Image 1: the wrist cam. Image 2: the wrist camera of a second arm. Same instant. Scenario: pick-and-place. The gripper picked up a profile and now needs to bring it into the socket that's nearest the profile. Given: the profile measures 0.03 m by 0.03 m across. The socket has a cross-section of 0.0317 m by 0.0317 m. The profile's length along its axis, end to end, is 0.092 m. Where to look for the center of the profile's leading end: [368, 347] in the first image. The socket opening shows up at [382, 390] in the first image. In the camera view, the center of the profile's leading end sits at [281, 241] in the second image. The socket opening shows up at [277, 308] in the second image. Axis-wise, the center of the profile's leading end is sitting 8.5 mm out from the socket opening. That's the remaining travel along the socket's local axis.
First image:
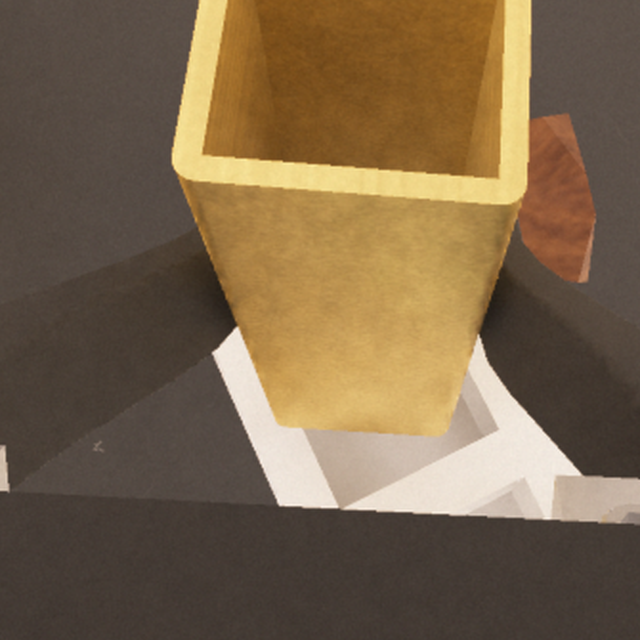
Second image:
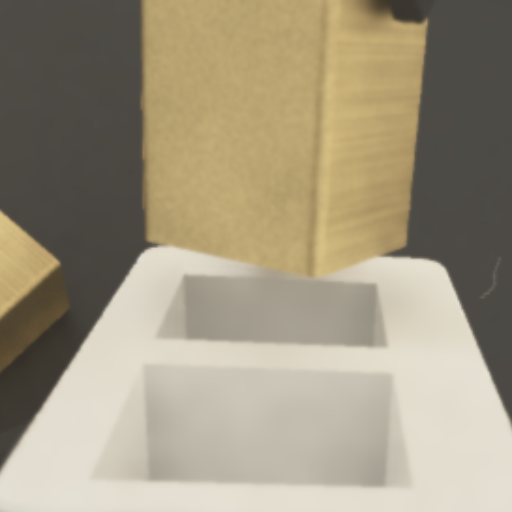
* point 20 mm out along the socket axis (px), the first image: [382, 362]
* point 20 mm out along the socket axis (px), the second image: [279, 172]
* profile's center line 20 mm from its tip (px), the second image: [286, 103]
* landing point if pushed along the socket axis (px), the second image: [280, 295]
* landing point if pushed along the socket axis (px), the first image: [369, 360]
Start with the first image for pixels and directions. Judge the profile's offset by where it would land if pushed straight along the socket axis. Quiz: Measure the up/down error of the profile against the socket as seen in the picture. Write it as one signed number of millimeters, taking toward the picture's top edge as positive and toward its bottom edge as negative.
+6 mm
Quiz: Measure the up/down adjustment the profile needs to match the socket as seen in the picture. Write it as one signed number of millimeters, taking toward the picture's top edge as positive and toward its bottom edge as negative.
-6 mm
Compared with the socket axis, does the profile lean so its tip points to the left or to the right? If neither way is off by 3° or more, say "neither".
neither
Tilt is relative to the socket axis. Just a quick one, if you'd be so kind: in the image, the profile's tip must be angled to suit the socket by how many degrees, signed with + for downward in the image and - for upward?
-1.8°
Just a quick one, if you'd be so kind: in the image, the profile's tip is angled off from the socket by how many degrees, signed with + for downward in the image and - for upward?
+1.8°
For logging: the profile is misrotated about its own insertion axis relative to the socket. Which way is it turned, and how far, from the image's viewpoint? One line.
clockwise 29.8 degrees
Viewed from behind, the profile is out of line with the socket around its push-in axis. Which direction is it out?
Clockwise
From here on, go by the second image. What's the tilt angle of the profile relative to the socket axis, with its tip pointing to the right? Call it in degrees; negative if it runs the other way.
-1.6
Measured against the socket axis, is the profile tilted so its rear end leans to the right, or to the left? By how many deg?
1.6° right
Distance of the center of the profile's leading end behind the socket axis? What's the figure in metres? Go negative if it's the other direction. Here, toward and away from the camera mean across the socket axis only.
0.006
